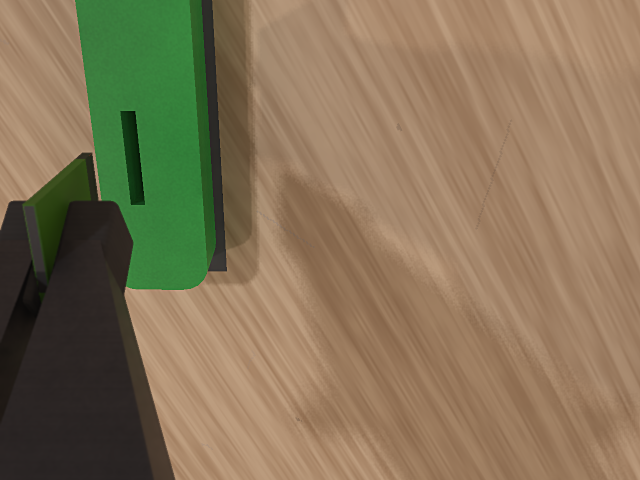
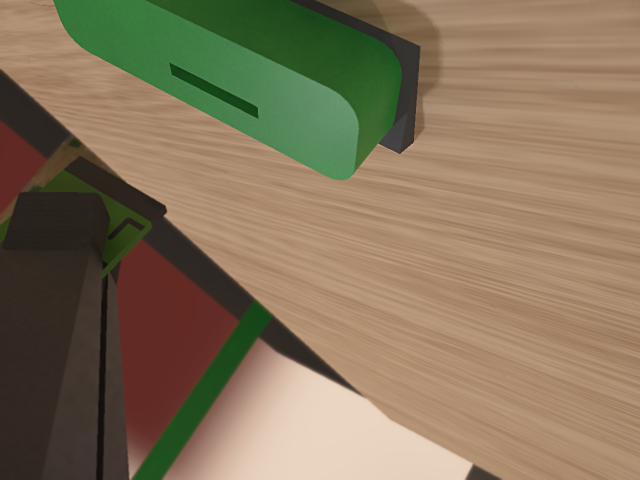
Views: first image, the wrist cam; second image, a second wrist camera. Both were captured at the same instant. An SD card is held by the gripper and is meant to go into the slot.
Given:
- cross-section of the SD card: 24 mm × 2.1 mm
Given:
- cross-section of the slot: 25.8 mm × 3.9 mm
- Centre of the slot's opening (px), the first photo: [133, 159]
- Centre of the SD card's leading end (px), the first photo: [94, 205]
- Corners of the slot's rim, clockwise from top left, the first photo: [120, 110], [135, 110], [145, 205], [130, 205]
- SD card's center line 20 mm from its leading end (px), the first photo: [63, 241]
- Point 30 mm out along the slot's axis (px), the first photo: [99, 198]
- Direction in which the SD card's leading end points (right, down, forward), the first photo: [-0.01, -0.40, 0.92]
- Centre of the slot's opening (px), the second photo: [213, 90]
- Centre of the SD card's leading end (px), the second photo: [123, 182]
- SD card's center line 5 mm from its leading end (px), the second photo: [106, 198]
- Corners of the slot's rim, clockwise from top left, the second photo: [169, 62], [257, 106], [258, 119], [171, 74]
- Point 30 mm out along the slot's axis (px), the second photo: [125, 173]
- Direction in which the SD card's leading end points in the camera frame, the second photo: [0.54, -0.69, 0.47]
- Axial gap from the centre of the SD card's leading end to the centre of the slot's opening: 32 mm
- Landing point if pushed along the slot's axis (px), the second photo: [216, 93]
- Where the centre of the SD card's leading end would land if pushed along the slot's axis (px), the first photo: [131, 162]
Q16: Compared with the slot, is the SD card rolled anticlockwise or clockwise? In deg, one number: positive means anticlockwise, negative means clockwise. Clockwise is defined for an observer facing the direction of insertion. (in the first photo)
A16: 0
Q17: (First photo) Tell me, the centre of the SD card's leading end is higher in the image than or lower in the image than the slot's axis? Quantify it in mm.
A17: 1 mm lower
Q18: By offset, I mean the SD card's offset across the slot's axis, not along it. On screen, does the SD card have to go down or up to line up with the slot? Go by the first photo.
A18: Up
